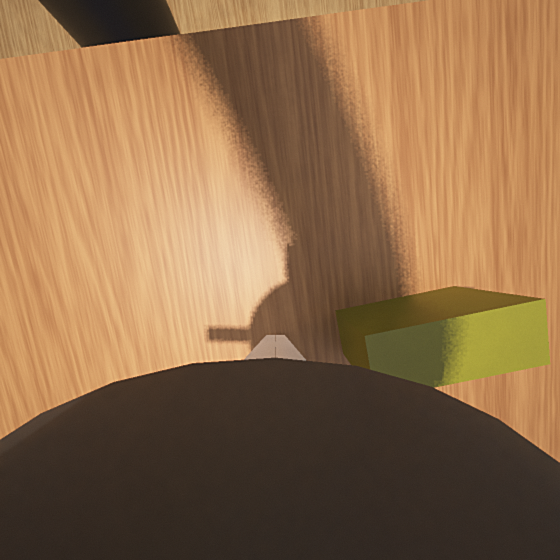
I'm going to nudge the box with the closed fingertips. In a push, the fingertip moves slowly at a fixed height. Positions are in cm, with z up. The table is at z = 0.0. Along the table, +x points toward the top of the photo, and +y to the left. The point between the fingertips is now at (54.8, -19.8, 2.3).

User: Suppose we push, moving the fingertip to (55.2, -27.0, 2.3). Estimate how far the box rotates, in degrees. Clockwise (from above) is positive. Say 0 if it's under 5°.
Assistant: 0

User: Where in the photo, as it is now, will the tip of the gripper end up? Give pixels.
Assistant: (391, 333)

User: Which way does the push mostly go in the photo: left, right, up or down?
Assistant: right
